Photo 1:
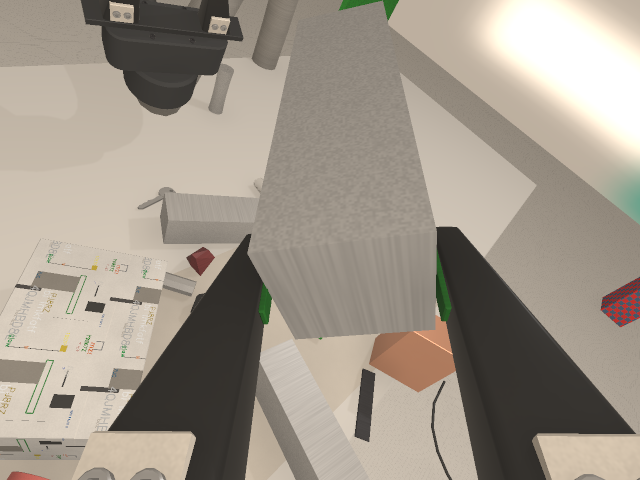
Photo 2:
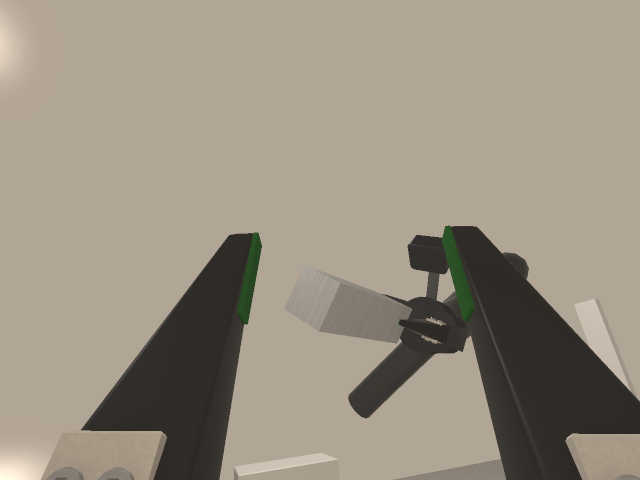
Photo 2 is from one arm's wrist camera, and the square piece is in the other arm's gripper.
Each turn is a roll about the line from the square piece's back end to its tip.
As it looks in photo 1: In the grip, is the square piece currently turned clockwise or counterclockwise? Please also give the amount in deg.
counterclockwise, 8.0 degrees
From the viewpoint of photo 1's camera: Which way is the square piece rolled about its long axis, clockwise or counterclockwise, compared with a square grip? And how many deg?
counterclockwise, 8.0 degrees
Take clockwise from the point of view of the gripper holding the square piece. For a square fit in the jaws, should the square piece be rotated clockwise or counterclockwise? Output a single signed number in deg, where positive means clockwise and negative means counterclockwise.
8.0
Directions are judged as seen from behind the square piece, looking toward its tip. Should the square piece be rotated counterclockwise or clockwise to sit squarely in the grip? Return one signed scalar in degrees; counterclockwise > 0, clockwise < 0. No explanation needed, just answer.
-8.0
